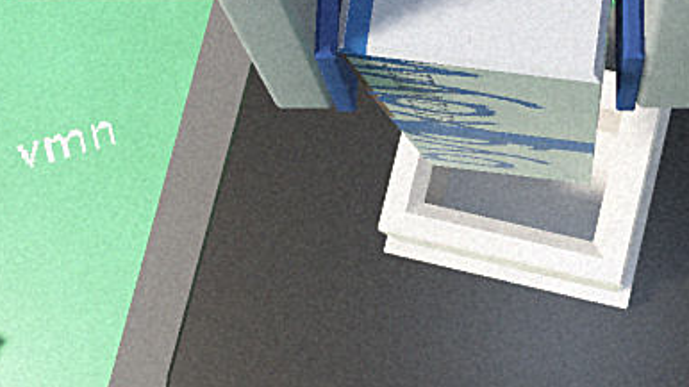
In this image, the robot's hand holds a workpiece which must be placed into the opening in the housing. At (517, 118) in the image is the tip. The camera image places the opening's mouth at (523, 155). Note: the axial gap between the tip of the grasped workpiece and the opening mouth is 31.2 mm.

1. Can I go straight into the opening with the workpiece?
No. Roll the workpiece 6° clockwise, as seen from its top. Then guide it straight in.
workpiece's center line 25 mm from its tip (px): (509, 86)
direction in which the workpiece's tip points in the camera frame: [0.02, 0.18, 0.98]
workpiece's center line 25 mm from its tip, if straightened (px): (509, 86)
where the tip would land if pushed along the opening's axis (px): (525, 148)
